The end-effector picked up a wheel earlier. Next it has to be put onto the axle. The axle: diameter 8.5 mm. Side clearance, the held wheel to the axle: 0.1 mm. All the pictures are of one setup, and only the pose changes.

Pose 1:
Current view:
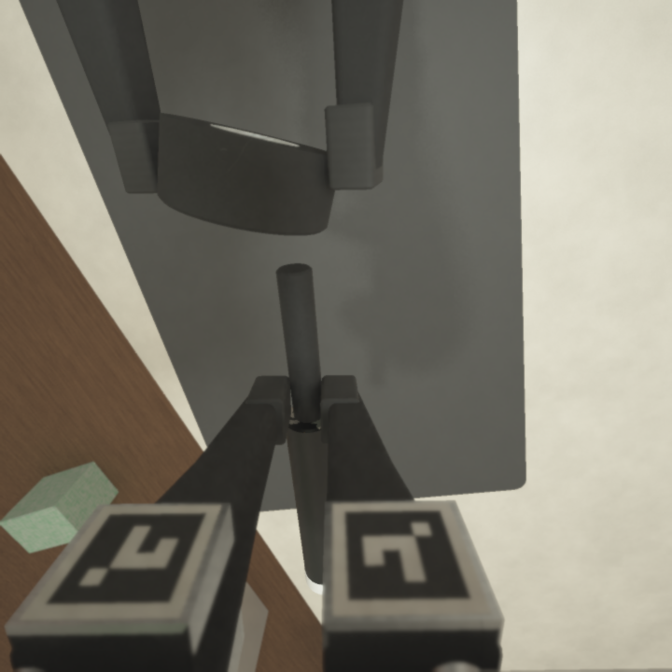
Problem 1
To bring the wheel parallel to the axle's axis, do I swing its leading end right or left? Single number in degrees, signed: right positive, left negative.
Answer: 16
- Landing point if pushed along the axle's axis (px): [254, 263]

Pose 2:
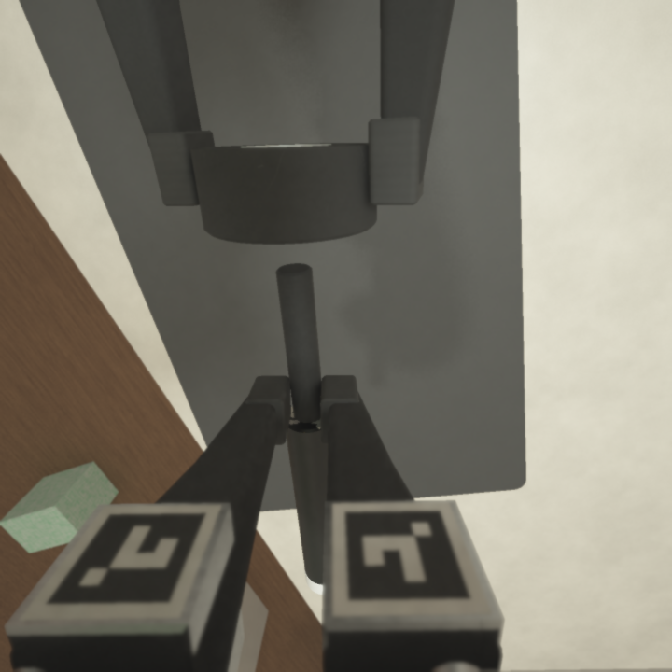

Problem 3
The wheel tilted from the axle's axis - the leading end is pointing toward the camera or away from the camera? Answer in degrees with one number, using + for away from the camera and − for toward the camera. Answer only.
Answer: 0

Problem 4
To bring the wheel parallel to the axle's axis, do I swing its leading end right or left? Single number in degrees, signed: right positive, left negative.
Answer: 2
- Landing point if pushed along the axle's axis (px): [295, 266]

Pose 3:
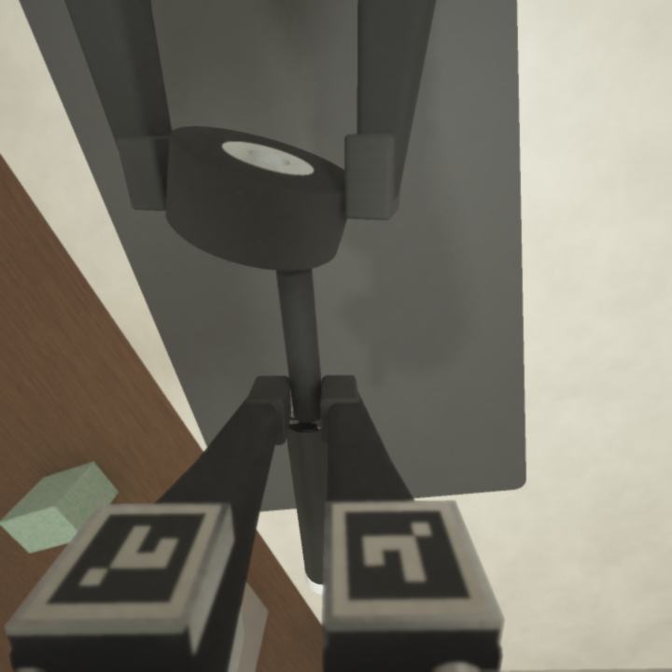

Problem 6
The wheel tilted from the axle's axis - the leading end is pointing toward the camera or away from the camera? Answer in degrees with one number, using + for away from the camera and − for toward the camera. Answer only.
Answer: 11

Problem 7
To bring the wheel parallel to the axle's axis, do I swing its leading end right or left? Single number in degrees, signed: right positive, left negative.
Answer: 18
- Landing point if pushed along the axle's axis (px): [261, 267]

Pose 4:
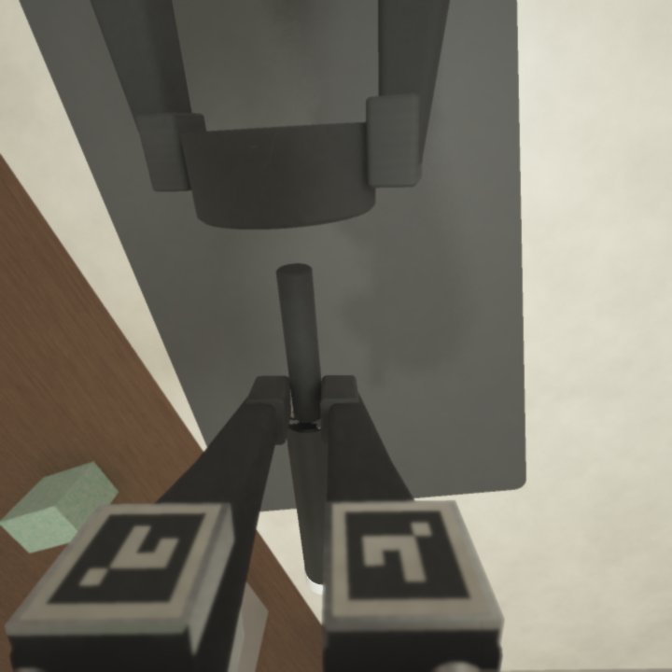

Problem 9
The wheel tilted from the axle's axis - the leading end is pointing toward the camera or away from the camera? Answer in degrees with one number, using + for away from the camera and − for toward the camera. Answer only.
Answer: 0

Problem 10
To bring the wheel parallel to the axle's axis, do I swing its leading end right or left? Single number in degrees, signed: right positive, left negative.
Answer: 0
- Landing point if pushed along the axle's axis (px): [293, 268]

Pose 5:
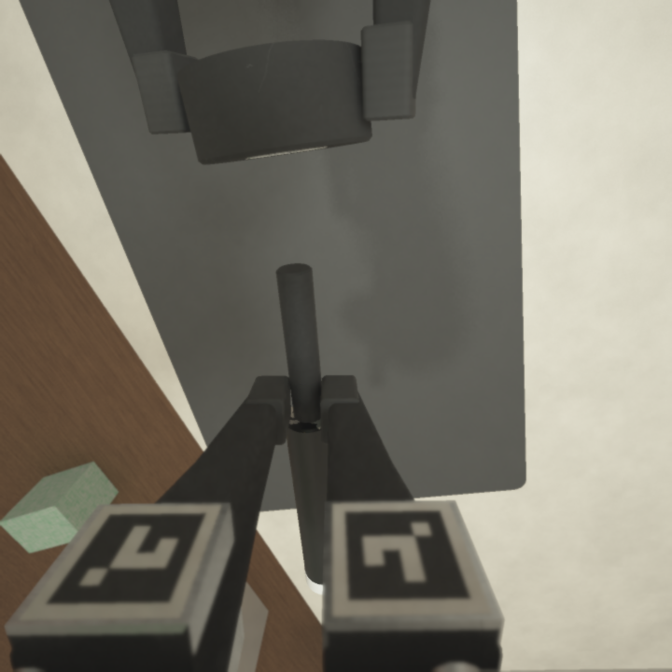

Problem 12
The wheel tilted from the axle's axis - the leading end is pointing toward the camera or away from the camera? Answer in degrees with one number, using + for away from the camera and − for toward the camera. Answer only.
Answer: -4

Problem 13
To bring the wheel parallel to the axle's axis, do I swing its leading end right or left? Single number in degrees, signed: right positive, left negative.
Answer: -4
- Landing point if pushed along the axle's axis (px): [297, 259]
